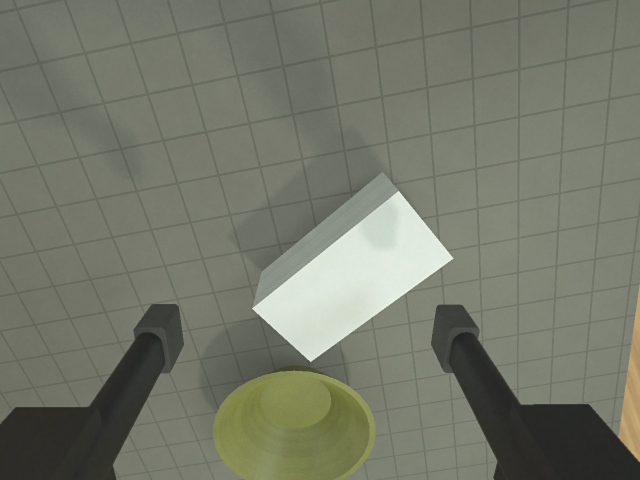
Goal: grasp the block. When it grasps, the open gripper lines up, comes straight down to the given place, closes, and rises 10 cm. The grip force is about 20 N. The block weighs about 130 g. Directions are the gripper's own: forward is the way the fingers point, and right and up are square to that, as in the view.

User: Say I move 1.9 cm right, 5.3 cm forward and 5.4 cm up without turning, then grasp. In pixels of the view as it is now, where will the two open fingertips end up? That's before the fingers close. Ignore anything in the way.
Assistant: (248, 151) and (456, 154)

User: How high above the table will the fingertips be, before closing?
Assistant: 2.6 cm

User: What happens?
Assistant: The fingers miss it, and close on air.
